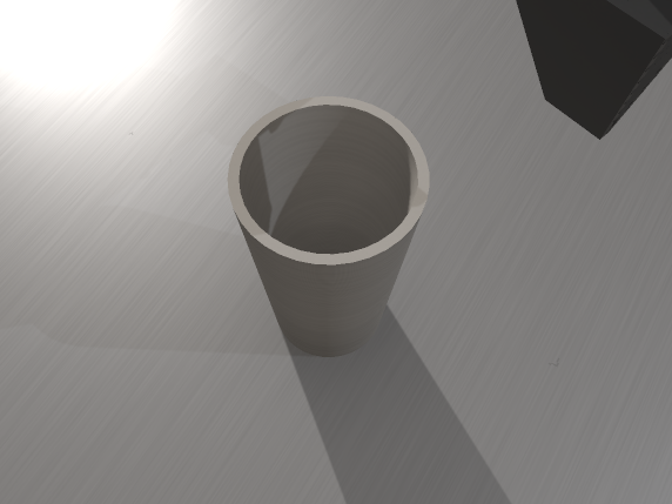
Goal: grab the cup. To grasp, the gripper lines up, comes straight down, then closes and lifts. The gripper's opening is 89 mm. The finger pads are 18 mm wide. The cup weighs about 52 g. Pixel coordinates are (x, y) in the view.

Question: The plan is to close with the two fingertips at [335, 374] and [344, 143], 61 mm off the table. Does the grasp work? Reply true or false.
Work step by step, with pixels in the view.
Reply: Way in: clear.
The fingers overlap it by 36 mm from their tips.
Width at the pads: 59 mm
Once gripped, the pads press on it head-on.
Weight: about 52 g
Center of mass: [328, 252], 5 mm horizontally from the middle of where it's gripped
The pads can hold that.
Answer: true
